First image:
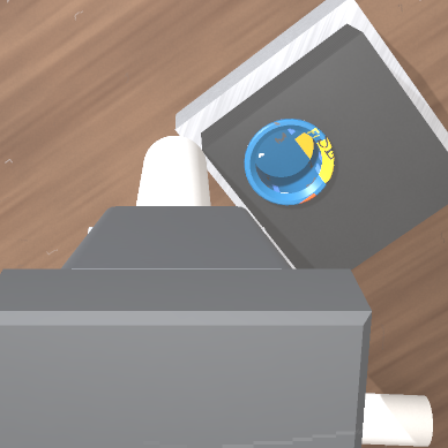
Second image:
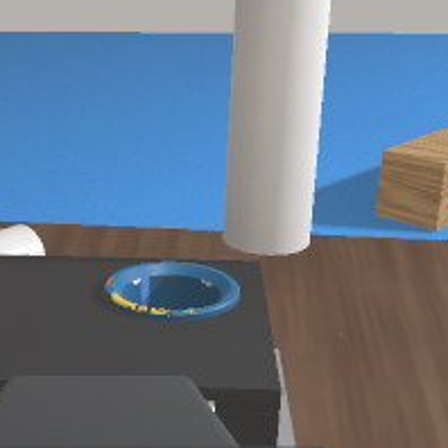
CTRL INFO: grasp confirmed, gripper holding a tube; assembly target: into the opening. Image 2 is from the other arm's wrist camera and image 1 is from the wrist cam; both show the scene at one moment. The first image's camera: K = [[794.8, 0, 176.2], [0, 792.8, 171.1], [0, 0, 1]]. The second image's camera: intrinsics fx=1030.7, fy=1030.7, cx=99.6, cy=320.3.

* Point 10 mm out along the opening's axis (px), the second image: (173, 237)
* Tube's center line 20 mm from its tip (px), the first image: (174, 186)
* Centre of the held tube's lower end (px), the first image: (175, 166)
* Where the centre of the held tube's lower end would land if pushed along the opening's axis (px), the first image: (175, 166)
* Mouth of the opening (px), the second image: (171, 285)
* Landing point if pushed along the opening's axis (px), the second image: (266, 240)
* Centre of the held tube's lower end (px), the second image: (266, 239)
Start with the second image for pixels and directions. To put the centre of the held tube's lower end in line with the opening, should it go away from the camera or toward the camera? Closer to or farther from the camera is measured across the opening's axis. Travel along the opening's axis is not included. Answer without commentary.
Toward
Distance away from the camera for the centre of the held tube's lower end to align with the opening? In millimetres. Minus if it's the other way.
-28
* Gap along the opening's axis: 0 mm
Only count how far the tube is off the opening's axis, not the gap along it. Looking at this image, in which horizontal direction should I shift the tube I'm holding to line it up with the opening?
To the left.
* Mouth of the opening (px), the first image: (289, 163)
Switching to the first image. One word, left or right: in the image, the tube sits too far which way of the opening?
left
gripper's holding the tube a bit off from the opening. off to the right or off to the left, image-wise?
to the left
